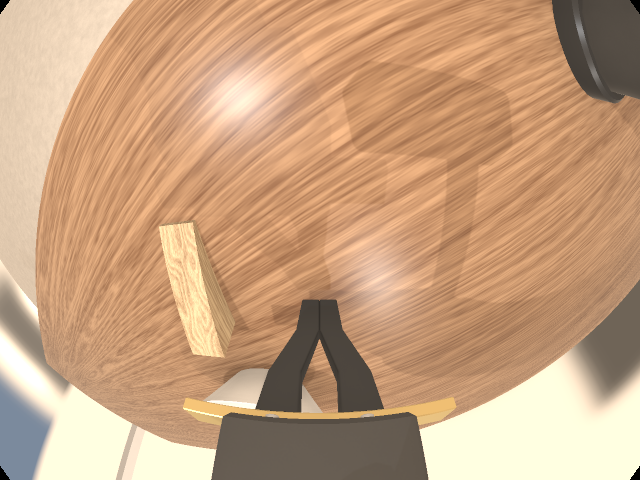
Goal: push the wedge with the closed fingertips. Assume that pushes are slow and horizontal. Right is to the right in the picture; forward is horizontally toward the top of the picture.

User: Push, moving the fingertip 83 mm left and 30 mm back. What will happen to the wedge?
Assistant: It slides, and turns clockwise by about 40° (seen from above).

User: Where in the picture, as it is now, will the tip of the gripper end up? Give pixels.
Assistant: (205, 328)

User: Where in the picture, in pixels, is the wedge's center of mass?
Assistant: (200, 303)

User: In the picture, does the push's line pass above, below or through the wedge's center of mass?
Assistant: Below it
